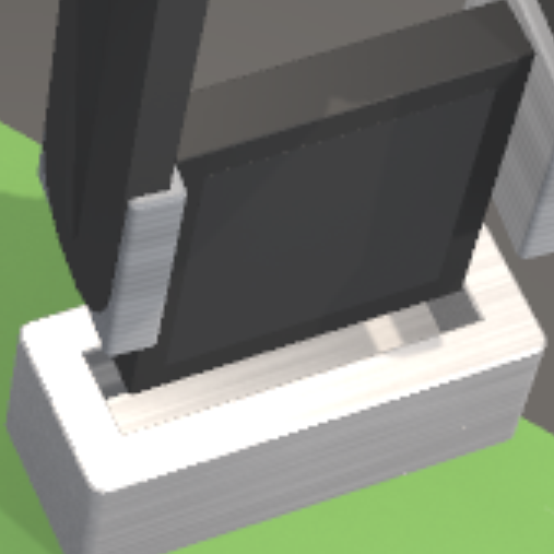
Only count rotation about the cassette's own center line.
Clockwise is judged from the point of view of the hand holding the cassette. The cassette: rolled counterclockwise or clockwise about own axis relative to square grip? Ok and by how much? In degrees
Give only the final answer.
Counterclockwise, 5 degrees
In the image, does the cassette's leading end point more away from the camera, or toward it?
Away
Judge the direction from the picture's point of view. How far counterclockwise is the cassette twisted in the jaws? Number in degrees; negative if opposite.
+5
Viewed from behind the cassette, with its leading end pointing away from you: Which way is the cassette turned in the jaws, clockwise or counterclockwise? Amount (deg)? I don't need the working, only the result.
Counterclockwise, 5 degrees
